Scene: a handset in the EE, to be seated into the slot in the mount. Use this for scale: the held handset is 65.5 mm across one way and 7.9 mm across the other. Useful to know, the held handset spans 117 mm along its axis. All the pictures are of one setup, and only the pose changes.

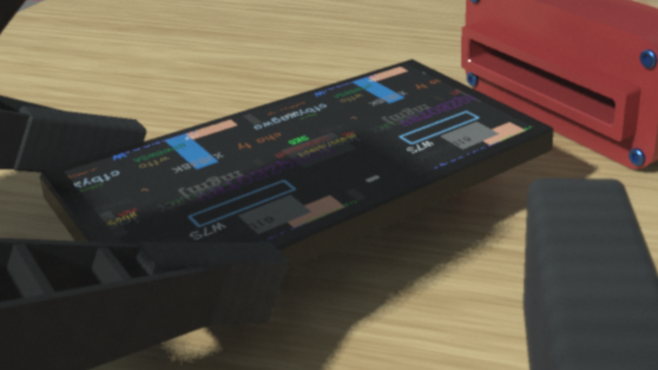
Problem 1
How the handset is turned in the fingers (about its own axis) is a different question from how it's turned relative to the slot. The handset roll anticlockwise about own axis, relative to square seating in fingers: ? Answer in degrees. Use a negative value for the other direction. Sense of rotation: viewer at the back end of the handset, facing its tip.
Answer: 0
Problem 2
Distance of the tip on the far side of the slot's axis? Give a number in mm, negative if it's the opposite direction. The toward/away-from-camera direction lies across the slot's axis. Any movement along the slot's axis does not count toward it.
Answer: 0.0
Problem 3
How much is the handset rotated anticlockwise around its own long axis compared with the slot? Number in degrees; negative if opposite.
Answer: 0
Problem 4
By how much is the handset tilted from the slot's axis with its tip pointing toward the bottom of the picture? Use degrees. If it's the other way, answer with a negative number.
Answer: 0
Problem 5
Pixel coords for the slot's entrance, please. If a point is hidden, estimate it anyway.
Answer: [534, 79]
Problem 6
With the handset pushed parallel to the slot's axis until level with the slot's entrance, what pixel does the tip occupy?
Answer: [534, 79]
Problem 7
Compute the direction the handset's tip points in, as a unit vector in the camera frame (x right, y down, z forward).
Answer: [0.75, -0.25, 0.62]
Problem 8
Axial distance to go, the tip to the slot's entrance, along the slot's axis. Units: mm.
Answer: 25.6 mm

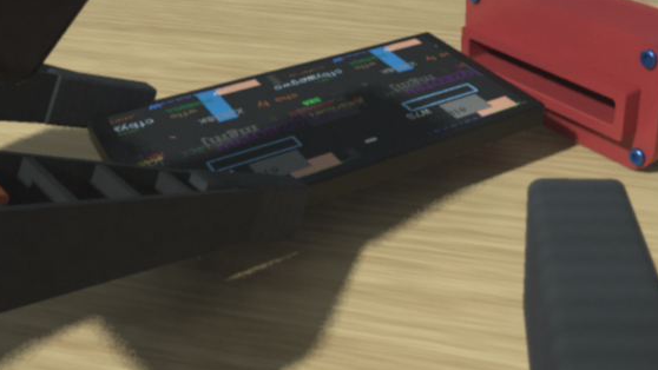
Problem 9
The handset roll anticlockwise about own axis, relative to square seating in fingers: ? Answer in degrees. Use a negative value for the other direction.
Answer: -3
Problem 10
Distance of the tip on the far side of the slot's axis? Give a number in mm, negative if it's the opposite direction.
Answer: 13.3
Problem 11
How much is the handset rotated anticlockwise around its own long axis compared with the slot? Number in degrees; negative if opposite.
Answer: -3
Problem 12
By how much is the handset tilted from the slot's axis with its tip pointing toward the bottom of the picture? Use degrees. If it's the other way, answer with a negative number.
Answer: 2
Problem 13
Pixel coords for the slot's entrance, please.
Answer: [534, 79]
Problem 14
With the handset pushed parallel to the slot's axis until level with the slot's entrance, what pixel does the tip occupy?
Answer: [502, 66]
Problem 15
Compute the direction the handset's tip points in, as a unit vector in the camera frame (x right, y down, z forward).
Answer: [0.81, -0.23, 0.54]
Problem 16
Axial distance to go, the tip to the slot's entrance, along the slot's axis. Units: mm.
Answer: 9.7 mm

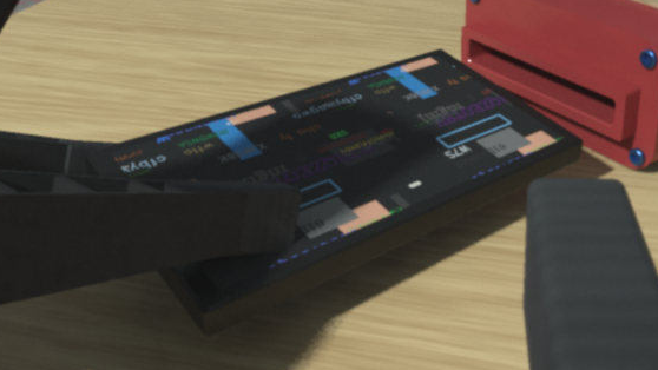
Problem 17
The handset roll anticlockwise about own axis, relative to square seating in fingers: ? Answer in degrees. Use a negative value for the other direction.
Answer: -20
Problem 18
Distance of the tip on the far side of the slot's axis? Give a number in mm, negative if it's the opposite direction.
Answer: -0.5
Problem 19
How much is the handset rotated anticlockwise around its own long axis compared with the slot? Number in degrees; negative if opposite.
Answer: -8
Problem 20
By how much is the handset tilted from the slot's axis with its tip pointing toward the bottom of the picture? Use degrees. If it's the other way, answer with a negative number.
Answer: 0
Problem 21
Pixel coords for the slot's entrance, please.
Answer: [534, 79]
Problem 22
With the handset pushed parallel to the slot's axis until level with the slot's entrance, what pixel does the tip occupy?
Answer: [539, 87]
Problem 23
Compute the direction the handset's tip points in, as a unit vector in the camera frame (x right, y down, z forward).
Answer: [0.74, -0.24, 0.63]
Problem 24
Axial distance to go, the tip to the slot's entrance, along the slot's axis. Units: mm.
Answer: 15.3 mm
